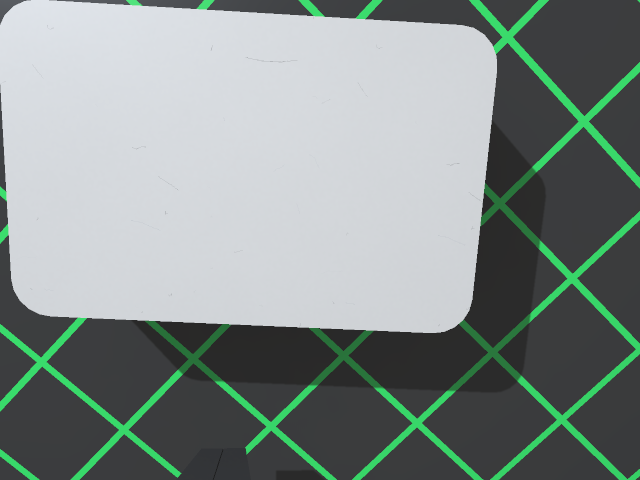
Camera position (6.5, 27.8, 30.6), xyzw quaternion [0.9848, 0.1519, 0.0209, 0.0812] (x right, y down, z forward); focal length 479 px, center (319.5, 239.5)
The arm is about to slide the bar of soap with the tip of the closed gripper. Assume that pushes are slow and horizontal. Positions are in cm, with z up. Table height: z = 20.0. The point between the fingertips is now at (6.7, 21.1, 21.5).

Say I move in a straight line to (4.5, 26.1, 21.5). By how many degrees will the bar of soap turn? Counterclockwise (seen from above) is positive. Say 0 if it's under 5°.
-15

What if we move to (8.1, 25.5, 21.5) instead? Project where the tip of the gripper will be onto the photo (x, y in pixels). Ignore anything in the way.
(357, 296)
